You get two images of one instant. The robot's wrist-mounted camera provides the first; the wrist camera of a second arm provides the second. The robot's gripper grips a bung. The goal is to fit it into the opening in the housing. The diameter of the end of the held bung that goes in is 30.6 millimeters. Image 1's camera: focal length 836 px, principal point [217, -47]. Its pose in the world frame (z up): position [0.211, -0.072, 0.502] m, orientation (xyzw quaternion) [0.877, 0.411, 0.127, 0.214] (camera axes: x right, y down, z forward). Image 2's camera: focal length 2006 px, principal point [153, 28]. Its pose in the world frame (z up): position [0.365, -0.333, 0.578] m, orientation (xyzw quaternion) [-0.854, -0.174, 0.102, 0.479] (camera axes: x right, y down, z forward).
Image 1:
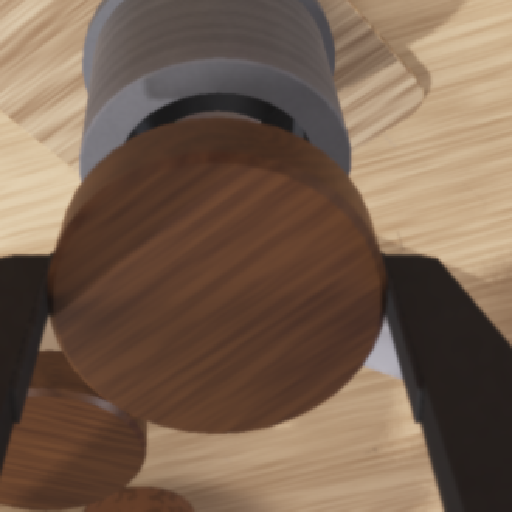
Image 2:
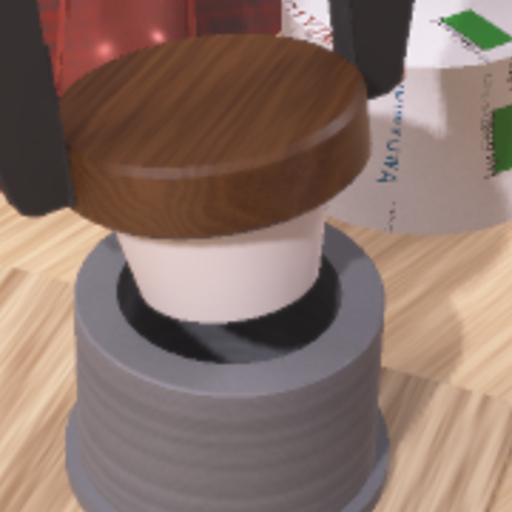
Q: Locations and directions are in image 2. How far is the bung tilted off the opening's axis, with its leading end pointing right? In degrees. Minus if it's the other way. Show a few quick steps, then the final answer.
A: Leading end at [229, 274]
20 mm back along its center line: [211, 145]
If it were straight, that would be at [231, 155]
The difference has a component of 20.2 px left
At about 7.48 px/mm, that's 20.2 / 7.48 = 2.7 mm
Its tail end leans asin(2.7 / 20) = 8° that way, so its leading end points right
Answer: 8

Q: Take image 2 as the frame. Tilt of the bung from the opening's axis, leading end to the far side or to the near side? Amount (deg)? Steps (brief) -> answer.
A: If it were straight, the bung would be seen about 52° from end-on
It's seen about 60° from end-on
Its tail end leans 60 - 52 = 8° to the far side, so its leading end points to the near side
Answer: near side, 8°
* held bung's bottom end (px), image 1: [217, 183]
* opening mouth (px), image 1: [216, 171]
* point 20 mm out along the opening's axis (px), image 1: [222, 274]
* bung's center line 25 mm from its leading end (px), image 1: [217, 294]
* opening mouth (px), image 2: [229, 289]
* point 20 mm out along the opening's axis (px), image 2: [230, 171]
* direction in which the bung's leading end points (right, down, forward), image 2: [0.14, 0.91, 0.38]
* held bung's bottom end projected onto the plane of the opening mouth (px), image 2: [228, 289]
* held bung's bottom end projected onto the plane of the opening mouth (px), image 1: [216, 171]
